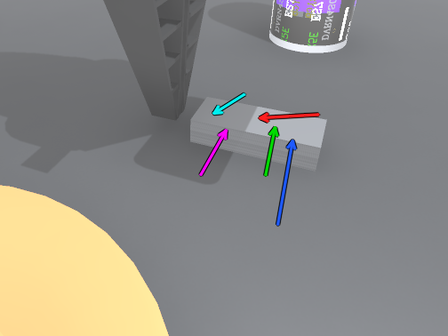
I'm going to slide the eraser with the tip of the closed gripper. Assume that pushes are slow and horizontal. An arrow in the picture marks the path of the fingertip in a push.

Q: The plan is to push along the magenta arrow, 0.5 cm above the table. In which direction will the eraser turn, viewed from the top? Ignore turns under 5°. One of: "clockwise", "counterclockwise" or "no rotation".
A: clockwise

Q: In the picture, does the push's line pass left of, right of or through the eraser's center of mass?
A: Left of it

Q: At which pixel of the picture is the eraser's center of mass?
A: (256, 131)

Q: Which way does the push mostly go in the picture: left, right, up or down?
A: up

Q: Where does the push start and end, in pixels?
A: From (200, 174) to (225, 130)
